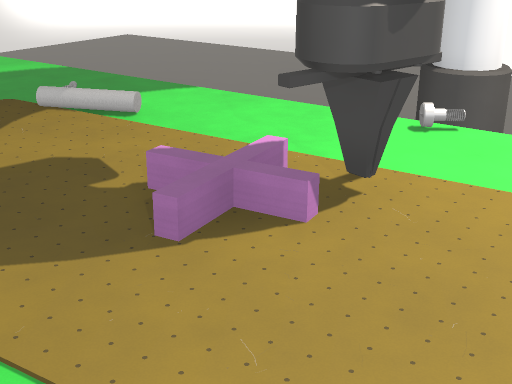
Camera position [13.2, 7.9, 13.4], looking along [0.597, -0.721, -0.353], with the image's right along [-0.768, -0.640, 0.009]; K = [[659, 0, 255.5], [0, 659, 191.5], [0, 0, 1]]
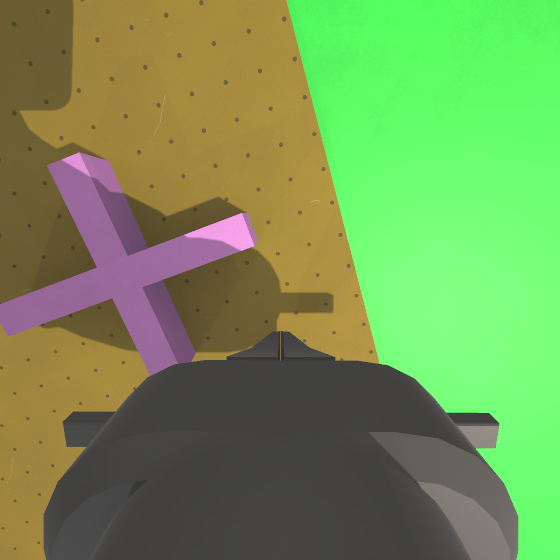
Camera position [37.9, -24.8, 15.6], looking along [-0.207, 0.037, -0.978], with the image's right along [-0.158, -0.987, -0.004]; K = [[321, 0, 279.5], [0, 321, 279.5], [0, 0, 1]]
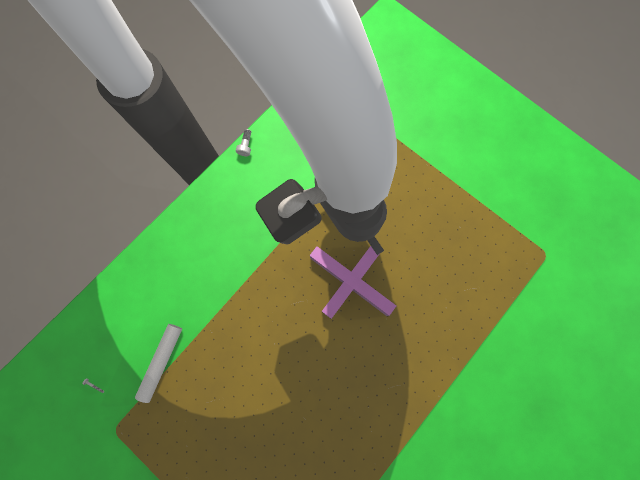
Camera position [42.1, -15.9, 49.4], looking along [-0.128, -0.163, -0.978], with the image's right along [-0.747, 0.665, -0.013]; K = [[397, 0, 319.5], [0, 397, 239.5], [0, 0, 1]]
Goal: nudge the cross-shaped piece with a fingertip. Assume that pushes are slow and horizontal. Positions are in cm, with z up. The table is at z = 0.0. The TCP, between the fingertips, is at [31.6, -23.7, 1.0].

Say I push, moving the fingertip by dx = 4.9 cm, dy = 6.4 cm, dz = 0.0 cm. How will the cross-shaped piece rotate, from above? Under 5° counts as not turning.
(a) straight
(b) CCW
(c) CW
a
